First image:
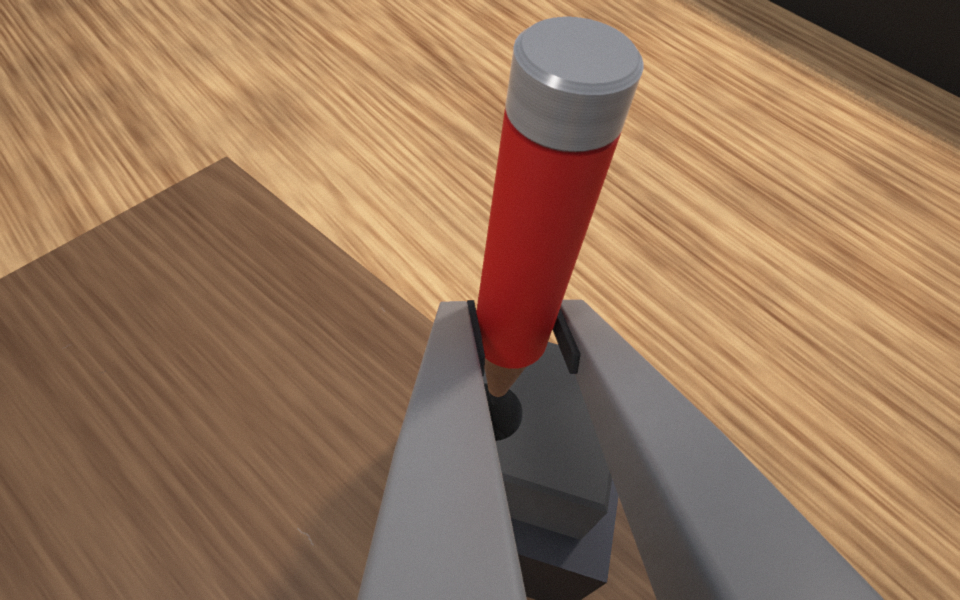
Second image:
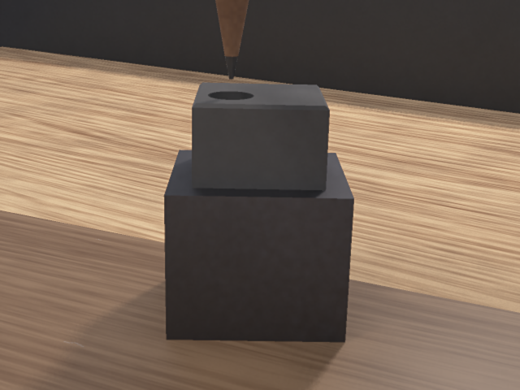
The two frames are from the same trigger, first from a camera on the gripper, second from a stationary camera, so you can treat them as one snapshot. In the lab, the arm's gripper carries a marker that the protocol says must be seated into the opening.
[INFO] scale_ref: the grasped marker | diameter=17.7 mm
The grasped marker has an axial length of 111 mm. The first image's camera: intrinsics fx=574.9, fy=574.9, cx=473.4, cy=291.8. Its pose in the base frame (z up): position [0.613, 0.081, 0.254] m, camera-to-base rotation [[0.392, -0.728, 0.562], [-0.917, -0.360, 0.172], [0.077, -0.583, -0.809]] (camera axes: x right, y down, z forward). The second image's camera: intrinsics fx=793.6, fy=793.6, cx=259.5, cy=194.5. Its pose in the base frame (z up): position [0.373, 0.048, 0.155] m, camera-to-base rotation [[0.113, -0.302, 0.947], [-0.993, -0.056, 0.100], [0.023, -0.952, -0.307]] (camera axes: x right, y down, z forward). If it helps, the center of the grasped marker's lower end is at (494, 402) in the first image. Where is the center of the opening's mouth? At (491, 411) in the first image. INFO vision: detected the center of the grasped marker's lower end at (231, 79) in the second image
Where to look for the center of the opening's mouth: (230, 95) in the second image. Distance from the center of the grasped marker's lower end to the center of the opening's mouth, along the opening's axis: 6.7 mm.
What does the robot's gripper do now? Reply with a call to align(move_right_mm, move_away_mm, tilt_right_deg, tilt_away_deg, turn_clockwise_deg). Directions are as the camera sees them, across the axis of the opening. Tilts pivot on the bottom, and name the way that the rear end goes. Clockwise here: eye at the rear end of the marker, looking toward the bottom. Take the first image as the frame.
align(-0.1, 0.2, 0, 0, 0)
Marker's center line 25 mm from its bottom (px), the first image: (504, 360)
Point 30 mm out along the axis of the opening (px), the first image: (503, 362)
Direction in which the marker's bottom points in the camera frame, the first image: [-0.08, 0.58, 0.81]
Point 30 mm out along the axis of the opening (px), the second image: (231, 19)
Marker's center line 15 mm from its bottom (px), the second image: (231, 41)
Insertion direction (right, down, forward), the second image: [-0.02, 0.95, 0.31]
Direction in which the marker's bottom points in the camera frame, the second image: [-0.02, 0.95, 0.31]
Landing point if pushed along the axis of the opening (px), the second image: (231, 95)
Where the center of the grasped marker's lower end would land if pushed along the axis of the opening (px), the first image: (491, 411)
